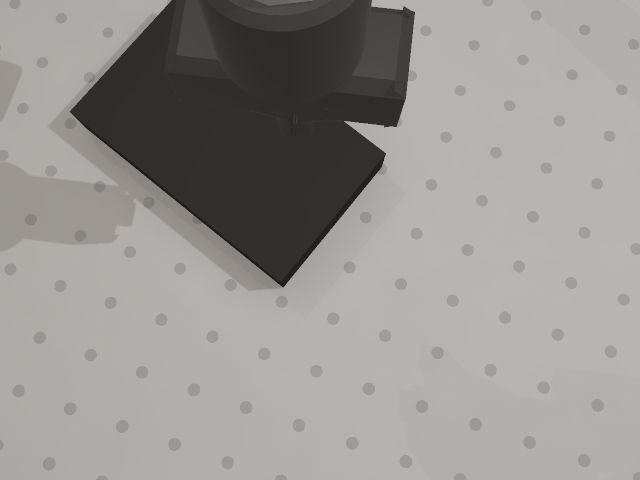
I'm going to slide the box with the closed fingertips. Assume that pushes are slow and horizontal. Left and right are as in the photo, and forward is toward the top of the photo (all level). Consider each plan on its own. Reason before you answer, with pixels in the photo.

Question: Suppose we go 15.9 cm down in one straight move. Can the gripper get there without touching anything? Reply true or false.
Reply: Path of the gripper's tip: (297, 122) to (305, 200)
Height above the table: 16.4 cm to 0.5 cm
After 13.1 cm, a finger hits the box at (306, 180).
Answer: false

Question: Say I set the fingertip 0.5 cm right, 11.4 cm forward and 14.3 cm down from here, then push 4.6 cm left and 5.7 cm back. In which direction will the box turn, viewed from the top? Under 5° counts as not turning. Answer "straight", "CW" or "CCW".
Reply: Center of mass: (230, 140)
Path: (312, 40) to (246, 116)
Looking along the push, its line passes 0.1 cm right of the center of mass.
That leaves almost no lever to turn it.
Answer: straight
